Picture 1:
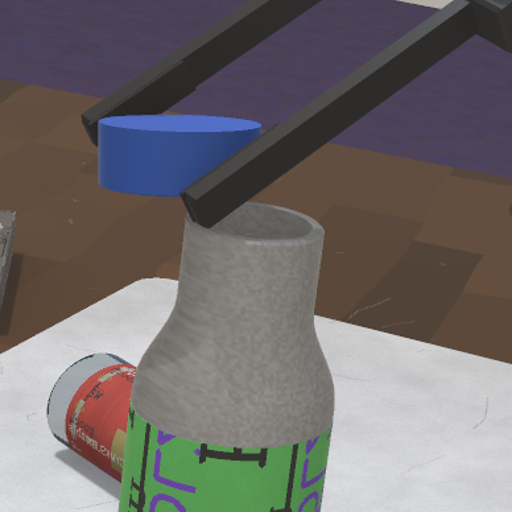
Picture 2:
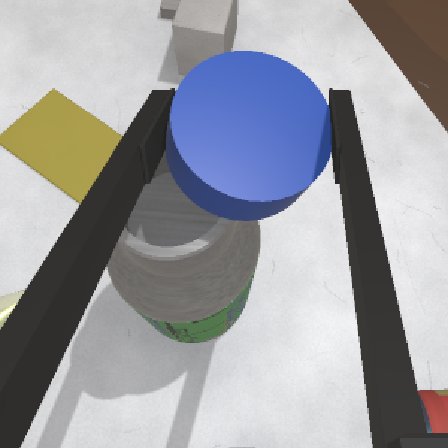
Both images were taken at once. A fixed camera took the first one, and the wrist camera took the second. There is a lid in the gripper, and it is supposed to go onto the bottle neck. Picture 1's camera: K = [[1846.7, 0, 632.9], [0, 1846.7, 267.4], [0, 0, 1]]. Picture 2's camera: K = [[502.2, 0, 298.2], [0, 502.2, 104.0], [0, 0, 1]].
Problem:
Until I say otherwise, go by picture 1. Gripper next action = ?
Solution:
Swing the lid's upper end 5.8° right and 8.0° towards the camera, pivoting on its leading end. Shift the lid 17.9 mm right and 6.3 mm towards the camera. Then slide it straight on.
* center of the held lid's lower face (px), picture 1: (180, 185)
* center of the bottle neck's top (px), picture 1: (256, 221)
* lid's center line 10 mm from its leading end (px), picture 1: (180, 142)
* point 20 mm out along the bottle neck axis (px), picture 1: (266, 138)
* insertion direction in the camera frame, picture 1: [-0.18, 0.94, 0.29]
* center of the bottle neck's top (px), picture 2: (172, 191)
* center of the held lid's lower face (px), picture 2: (242, 146)
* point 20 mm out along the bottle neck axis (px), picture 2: (163, 158)
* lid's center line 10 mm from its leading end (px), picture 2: (251, 129)
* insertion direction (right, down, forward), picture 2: [-0.13, 0.49, 0.86]
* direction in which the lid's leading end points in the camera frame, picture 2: [-0.30, 0.47, 0.83]
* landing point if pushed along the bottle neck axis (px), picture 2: (241, 154)
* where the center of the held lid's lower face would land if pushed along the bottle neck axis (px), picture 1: (178, 204)
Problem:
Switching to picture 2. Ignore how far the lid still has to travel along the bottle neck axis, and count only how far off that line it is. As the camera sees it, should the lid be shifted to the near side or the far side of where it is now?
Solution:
the near side
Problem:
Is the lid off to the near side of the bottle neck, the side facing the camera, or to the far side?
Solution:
far
